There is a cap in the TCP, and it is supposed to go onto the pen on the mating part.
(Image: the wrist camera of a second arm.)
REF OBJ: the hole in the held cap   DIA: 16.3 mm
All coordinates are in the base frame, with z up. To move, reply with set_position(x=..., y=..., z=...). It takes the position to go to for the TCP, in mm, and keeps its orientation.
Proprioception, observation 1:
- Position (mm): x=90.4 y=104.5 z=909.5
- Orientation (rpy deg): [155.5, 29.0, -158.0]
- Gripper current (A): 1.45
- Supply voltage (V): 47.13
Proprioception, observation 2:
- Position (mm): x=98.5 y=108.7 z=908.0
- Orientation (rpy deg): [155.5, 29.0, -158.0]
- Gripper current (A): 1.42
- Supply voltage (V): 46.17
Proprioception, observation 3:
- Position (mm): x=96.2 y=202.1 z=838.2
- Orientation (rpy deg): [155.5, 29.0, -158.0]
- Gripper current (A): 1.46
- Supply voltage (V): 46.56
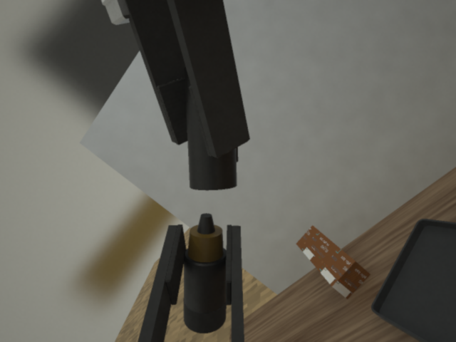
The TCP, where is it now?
x=96.2 y=202.1 z=838.2
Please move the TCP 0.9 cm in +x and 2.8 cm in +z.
set_position(x=105.2, y=202.1, z=866.2)
